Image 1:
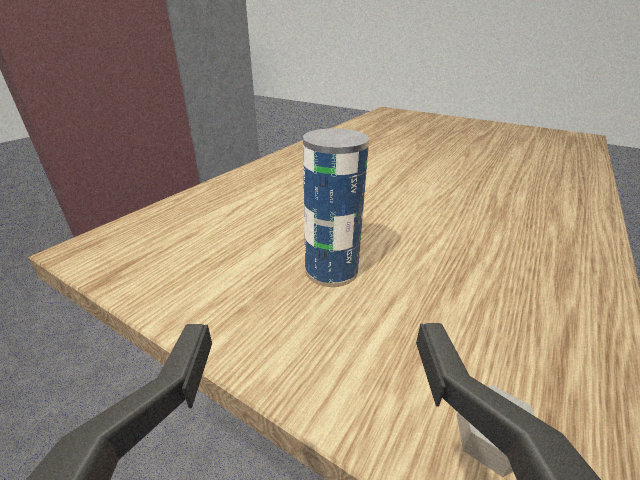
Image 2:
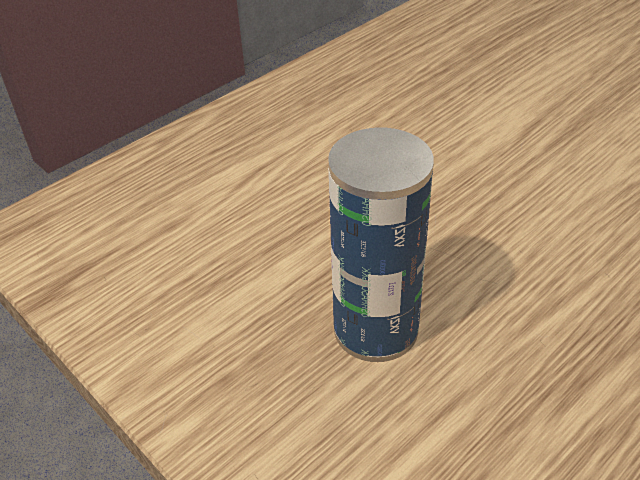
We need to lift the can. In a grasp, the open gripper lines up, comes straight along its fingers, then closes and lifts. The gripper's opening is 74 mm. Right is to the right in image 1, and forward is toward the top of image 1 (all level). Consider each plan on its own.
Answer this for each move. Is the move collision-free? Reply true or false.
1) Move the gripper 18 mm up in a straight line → true
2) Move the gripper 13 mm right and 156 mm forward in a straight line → true
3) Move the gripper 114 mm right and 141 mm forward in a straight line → true
